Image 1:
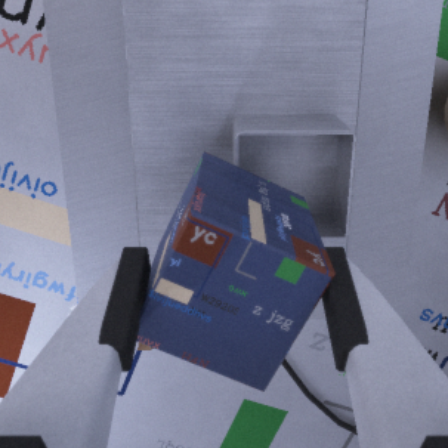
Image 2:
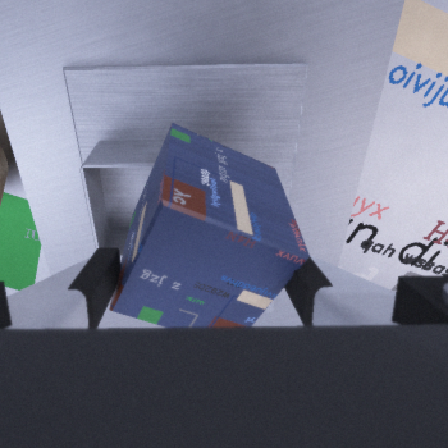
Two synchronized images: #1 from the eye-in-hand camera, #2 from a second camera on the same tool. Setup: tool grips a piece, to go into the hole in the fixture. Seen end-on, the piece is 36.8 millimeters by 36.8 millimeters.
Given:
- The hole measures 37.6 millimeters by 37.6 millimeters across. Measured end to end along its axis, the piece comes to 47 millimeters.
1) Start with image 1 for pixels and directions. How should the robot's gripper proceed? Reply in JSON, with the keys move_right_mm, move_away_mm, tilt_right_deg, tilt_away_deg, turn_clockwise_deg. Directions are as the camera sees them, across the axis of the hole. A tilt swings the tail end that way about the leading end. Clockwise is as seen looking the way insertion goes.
{"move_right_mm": 23.2, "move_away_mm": -5.9, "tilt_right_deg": 1, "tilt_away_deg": 2, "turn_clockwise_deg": -26}
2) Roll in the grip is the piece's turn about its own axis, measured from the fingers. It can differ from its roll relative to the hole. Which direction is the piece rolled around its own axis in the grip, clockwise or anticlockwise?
clockwise
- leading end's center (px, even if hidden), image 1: [230, 219]
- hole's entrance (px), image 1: [294, 188]
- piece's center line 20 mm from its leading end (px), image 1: [230, 249]
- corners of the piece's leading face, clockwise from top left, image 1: [205, 153], [300, 197], [253, 280], [162, 241]
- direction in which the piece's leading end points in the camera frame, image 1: [0.00, -0.24, 0.97]
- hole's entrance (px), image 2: [142, 214]
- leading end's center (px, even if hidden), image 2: [200, 190]
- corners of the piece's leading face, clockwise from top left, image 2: [173, 125], [271, 168], [222, 244], [135, 211]
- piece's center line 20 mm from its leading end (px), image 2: [201, 223]
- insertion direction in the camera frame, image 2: [0.03, -0.55, 0.83]
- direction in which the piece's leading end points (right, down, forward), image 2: [0.01, -0.58, 0.81]
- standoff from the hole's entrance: 0.0016 m
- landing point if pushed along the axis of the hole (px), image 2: [201, 188]
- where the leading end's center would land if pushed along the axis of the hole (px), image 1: [230, 217]
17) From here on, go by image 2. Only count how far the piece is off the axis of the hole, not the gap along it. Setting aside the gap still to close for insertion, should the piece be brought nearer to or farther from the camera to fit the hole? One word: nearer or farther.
farther
